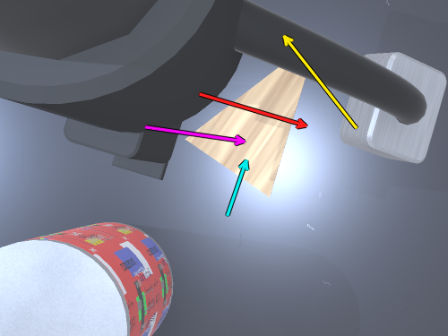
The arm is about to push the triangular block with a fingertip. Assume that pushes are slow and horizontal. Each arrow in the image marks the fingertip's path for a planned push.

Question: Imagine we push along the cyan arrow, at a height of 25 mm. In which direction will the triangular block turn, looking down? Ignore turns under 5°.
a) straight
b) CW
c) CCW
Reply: a
